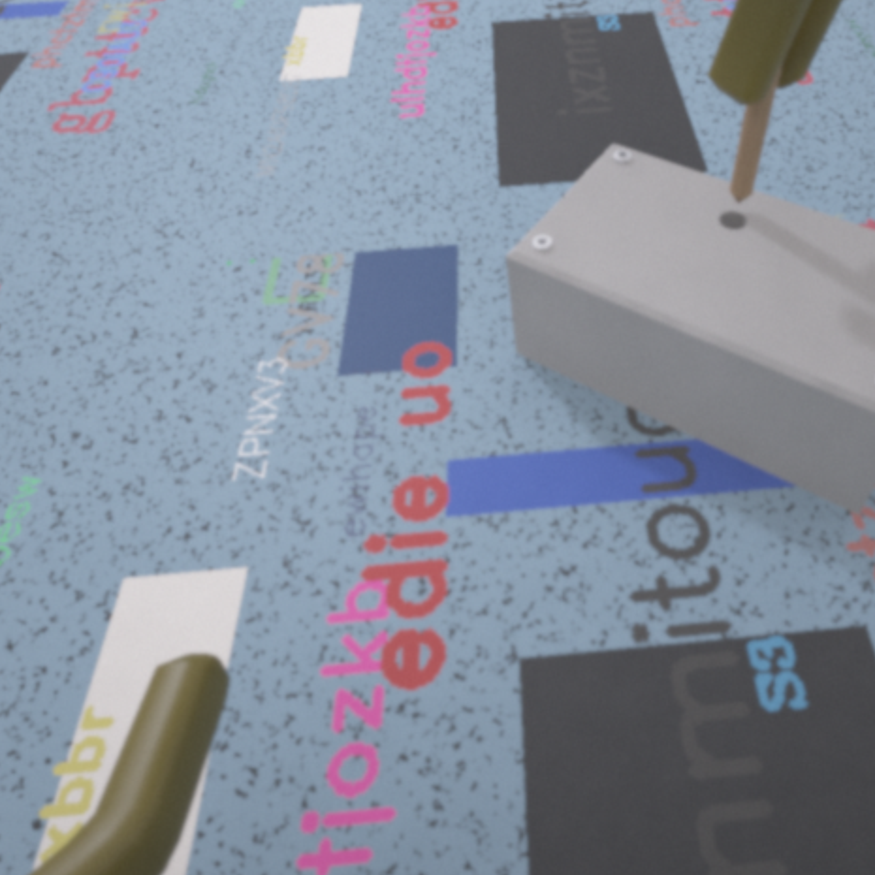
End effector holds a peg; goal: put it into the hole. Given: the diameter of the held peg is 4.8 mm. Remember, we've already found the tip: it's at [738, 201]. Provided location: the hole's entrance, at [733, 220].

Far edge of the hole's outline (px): [734, 211]
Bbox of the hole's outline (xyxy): [718, 211, 747, 229]
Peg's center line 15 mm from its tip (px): [751, 141]
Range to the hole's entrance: 16.2 cm
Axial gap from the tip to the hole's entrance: 2.1 mm
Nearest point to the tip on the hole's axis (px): [734, 212]
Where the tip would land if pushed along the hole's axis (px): [737, 208]

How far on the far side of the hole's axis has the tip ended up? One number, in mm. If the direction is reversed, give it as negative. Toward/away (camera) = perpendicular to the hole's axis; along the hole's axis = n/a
+3.9

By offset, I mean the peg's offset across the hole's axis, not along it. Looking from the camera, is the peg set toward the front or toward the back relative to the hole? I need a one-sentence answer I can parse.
It is set toward the back.

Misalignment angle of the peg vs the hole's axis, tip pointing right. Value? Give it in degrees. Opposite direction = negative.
-1
